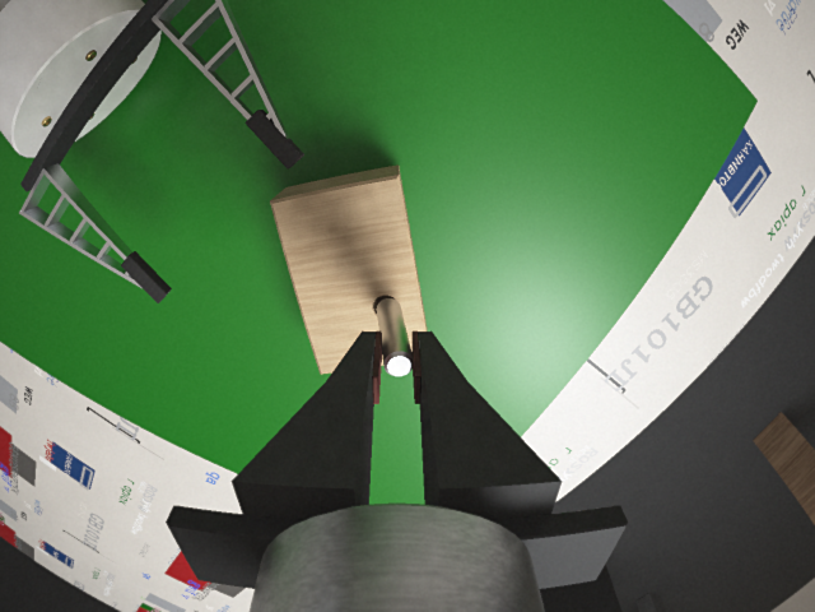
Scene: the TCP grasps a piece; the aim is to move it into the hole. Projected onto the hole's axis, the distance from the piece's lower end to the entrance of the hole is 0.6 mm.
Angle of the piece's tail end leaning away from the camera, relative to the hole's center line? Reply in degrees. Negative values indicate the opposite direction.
0
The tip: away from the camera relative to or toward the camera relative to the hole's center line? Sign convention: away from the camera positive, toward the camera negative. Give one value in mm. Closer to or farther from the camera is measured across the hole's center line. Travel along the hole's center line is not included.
-0.1
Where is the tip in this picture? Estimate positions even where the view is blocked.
(388, 307)
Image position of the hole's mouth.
(385, 307)
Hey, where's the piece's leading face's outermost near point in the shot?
(388, 299)
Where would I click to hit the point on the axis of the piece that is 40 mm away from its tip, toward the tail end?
(397, 354)
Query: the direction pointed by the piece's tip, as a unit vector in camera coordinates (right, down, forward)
[-0.10, -0.44, 0.89]
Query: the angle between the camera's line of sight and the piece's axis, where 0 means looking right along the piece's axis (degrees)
26°
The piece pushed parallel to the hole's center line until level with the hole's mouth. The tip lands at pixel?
(388, 307)
